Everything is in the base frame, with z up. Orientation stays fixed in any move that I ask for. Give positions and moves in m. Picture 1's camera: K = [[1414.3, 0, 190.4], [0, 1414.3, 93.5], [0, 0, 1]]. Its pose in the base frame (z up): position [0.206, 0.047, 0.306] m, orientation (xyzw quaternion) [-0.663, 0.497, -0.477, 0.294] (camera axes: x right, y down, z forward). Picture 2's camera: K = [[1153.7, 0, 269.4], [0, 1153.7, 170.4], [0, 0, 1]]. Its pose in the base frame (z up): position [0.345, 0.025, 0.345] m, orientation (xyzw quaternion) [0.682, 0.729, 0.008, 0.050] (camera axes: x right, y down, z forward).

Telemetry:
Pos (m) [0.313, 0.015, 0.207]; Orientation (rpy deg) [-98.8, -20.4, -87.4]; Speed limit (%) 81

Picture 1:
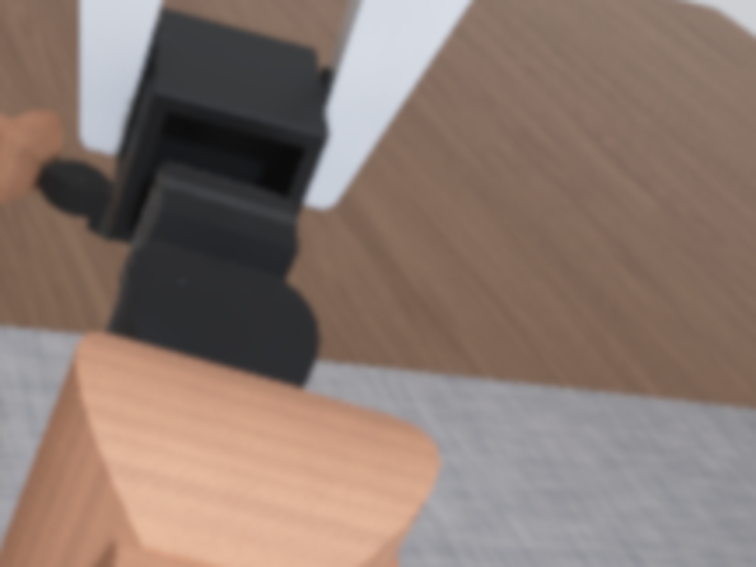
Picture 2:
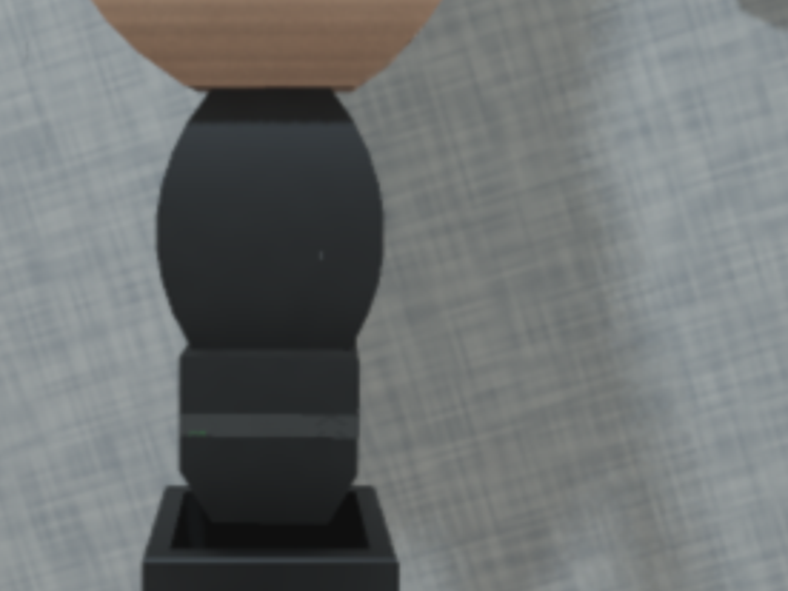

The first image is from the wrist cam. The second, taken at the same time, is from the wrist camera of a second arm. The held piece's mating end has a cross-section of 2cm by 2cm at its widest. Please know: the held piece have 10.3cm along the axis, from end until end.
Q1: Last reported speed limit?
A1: 81%
